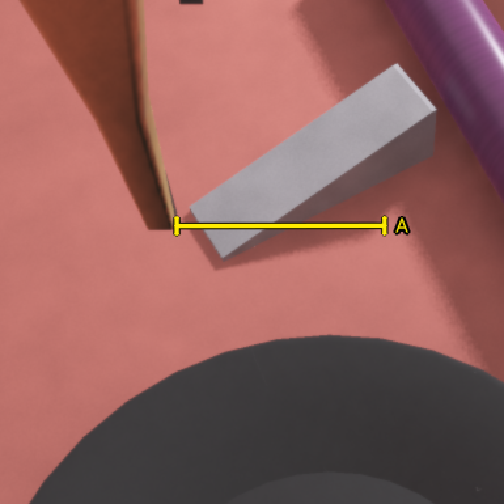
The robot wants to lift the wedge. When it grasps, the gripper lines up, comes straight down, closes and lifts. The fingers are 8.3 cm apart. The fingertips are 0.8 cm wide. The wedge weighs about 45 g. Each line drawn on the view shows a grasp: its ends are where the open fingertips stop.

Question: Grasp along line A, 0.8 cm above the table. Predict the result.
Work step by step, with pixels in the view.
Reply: Open fingertips: (176, 225) and (384, 225)
Way in: clear.
The fingers overlap it by 0.3 cm from their tips.
They meet a corner or a slope.
That's too steep for friction to hold.
Answer: It slips out of the fingers as they lift.
